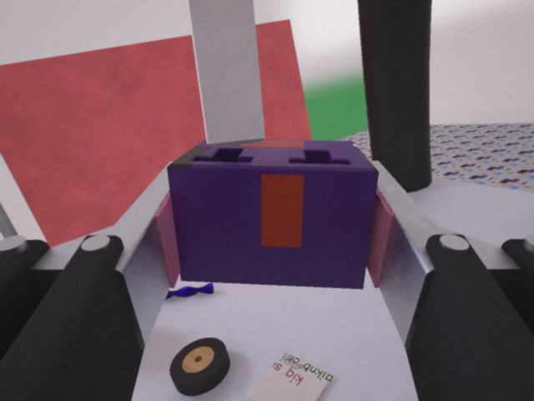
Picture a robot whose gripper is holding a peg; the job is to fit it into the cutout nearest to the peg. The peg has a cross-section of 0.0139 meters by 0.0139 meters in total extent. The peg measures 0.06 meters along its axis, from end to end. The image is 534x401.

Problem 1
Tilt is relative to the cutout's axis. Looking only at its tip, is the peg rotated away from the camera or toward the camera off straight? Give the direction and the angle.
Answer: Toward the camera, 6°

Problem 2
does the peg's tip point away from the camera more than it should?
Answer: no

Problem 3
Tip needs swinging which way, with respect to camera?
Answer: Away from the camera.

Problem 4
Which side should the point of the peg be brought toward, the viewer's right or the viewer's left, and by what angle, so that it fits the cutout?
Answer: The viewer's left, 4°

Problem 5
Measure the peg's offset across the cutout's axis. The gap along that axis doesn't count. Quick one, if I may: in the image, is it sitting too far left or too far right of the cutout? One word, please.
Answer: right
